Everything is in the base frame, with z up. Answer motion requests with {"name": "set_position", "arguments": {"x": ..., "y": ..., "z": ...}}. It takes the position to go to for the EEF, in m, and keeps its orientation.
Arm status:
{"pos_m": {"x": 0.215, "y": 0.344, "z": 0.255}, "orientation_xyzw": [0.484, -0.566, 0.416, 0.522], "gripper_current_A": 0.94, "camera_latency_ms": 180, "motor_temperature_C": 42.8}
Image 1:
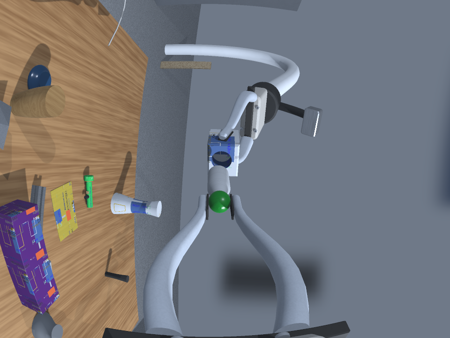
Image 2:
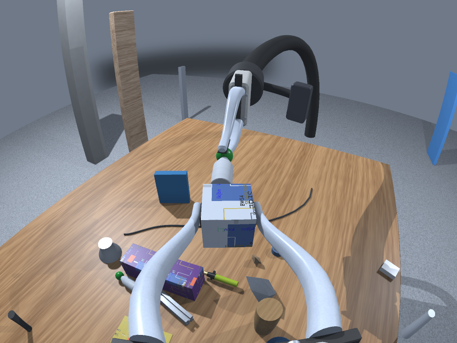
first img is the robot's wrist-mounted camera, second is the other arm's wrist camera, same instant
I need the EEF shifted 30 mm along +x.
{"name": "set_position", "arguments": {"x": 0.245, "y": 0.344, "z": 0.255}}
